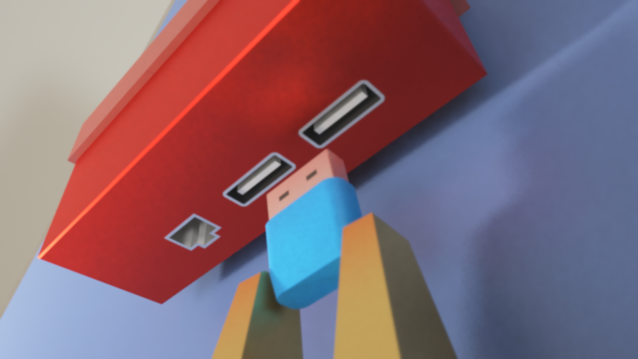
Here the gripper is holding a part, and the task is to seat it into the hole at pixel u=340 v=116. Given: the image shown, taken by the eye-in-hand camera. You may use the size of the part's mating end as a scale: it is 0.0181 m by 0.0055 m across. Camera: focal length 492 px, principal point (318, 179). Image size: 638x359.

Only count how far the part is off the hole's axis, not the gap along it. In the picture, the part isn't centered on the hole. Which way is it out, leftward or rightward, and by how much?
Leftward, 9 mm

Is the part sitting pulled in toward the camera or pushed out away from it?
Pushed out away from the camera, 8 mm.

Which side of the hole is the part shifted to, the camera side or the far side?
The far side, 8 mm.

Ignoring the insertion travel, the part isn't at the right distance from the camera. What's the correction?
Bring it closer to the camera.

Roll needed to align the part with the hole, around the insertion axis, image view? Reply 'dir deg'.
ccw 3

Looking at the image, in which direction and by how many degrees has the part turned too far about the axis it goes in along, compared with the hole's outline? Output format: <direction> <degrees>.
clockwise 3

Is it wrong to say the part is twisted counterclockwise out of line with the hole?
Yes

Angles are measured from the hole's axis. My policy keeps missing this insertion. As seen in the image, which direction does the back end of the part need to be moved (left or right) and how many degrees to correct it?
Left, 5 degrees

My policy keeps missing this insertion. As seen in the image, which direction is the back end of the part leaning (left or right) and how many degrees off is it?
Right, 5 degrees
